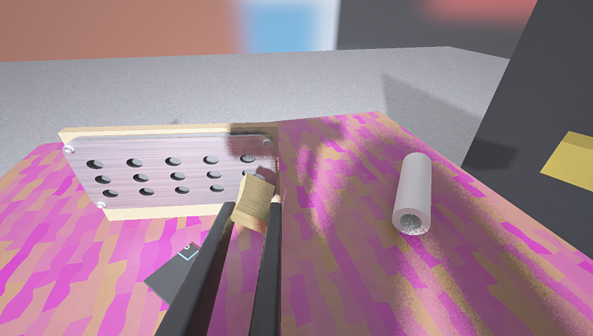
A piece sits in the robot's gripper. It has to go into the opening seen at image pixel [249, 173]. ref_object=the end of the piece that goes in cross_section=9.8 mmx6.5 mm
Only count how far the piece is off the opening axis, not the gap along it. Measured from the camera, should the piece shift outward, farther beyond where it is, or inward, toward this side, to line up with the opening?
Outward
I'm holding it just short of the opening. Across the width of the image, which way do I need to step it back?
To the left.
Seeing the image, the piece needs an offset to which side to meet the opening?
The left
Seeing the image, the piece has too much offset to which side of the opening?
The right
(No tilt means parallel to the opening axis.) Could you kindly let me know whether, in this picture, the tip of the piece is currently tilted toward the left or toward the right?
The tip is tilted toward the right.
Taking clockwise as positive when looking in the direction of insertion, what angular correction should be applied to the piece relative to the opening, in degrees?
-31.9°
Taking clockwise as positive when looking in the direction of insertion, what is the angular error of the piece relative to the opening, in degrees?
31.9°
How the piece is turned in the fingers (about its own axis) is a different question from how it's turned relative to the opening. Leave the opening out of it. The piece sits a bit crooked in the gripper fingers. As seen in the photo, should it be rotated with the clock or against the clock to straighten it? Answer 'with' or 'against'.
against
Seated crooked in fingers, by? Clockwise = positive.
+31.9°
